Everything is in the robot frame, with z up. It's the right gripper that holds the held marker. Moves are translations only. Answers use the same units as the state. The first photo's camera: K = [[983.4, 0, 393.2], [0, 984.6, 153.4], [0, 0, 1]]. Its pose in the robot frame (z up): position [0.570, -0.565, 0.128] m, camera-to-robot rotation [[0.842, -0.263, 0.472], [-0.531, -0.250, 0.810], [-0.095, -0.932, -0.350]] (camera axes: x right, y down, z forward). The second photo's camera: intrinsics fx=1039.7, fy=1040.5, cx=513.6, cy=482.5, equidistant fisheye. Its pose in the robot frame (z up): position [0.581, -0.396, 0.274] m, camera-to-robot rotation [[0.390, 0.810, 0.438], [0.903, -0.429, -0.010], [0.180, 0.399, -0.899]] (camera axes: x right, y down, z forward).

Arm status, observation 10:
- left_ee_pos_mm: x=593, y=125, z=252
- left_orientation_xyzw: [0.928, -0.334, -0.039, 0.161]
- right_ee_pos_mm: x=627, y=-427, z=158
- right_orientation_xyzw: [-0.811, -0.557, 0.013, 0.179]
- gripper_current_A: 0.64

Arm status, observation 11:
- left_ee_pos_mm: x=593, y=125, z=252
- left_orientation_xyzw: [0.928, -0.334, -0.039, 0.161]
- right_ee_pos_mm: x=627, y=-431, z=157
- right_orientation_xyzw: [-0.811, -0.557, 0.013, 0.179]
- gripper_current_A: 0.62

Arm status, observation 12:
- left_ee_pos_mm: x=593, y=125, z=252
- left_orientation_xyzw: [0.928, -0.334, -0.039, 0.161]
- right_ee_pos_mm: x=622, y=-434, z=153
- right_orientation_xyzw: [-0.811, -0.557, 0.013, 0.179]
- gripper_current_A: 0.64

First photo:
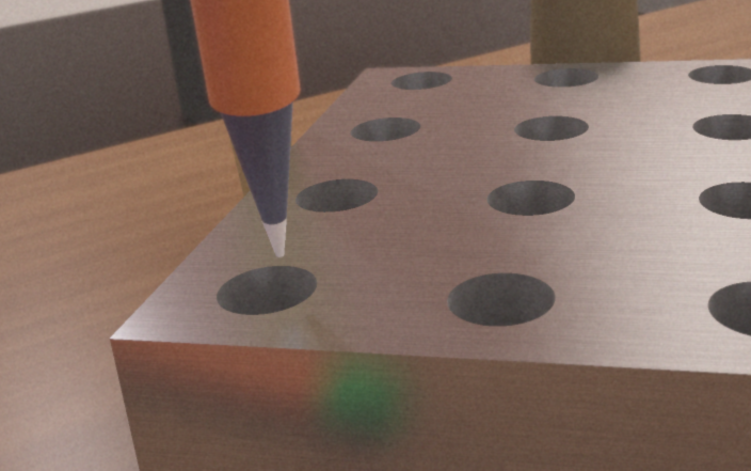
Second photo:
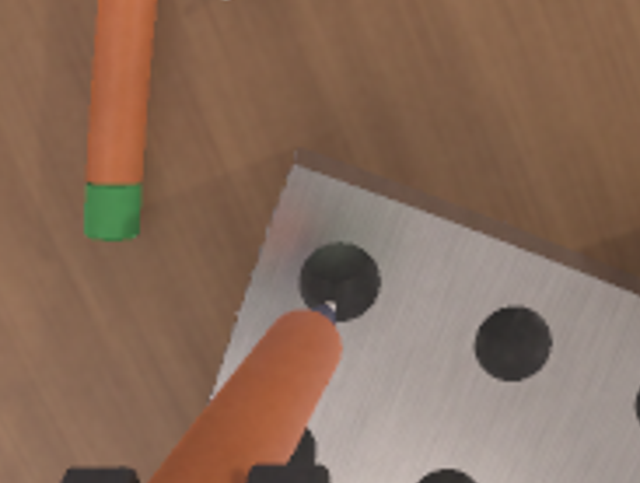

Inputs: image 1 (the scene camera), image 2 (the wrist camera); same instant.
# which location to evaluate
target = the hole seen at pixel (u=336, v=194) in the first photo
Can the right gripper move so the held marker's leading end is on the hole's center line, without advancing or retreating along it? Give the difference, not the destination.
x=29, y=33, z=0
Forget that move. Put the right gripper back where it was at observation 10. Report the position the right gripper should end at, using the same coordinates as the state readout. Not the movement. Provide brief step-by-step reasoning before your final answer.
Now at x=622, y=-434, z=153
Move by x=5, y=7, z=5
x: 622 + 5 = 627
y: -434 + 7 = -427
z: 153 + 5 = 158
Answer: x=627, y=-427, z=158
